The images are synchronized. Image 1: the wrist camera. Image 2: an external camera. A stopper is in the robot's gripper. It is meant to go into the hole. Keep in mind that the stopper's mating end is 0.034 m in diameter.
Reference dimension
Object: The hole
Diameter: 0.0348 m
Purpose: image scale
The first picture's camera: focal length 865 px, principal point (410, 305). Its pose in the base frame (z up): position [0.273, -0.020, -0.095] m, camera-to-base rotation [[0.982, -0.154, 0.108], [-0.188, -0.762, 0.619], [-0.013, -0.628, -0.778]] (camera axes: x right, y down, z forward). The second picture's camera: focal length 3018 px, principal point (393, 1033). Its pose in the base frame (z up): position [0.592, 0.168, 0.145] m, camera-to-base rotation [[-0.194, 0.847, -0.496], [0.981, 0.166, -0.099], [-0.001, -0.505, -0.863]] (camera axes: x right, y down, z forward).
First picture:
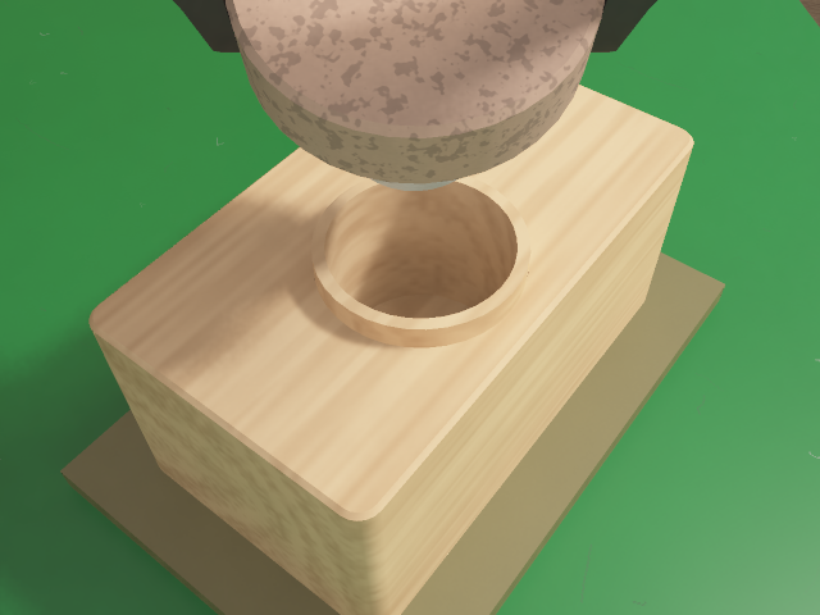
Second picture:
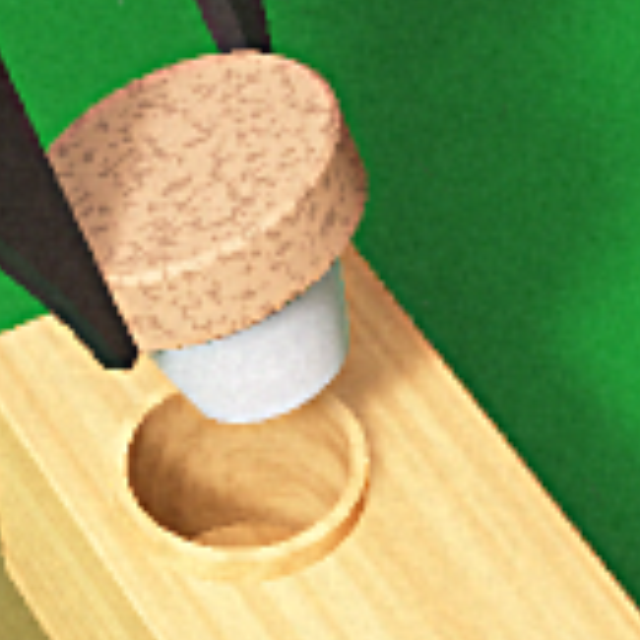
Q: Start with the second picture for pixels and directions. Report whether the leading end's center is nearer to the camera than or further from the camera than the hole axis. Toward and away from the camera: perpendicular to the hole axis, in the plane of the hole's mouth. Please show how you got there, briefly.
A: The second picture: leading end at (268, 360), hole at (239, 460)
The first picture: leading end at (414, 120), hole at (420, 242)
Let g be the gap along the axis, d the offset away from the second picture's camera, and s the offset to the right in the second picture
s ≈ 5.3 mm
In the second picture it looks 14.2 mm out along the axis: 0.66 g + 0.75 d - 0.01 s = 14.2
In the first picture it looks 19.9 mm out along the axis: 0.68 g - 0.32 d + 0.66 s = 19.9
Solving: g = 23.4 mm, d = -1.6 mm
Answer: nearer
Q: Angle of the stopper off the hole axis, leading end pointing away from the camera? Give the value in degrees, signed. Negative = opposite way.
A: -8
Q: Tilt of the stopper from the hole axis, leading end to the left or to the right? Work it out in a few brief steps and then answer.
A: Leading end at (268, 360)
30 mm back along its center line: (192, 199)
If it were straight, that would be at (260, 208)
The difference has a component of 68.0 px to the left
At about 7.24 px/mm, that's 68.0 / 7.24 = 9.4 mm
Its back end leans asin(9.4 / 30) = 18° that way, so its leading end points to the right
Answer: right
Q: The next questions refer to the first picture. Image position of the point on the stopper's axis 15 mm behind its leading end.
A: (414, 67)
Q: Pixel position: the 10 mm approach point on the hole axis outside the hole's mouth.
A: (420, 202)
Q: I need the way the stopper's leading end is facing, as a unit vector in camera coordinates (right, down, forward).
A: [0.00, 0.32, 0.95]
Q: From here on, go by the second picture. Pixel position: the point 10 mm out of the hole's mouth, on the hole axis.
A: (236, 416)
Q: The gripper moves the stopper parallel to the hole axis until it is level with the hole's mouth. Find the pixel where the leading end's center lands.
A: (274, 466)
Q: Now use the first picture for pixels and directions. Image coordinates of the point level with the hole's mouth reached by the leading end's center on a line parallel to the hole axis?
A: (415, 221)
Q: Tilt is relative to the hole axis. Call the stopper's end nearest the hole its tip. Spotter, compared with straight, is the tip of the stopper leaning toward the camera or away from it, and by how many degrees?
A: Away from the camera, 20°
